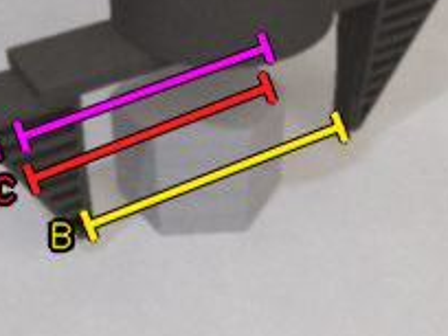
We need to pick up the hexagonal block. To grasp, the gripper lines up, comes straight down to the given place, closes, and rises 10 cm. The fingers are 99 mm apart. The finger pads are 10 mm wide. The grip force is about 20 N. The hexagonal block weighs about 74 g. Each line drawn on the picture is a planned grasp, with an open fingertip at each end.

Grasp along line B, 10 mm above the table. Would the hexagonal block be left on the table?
No
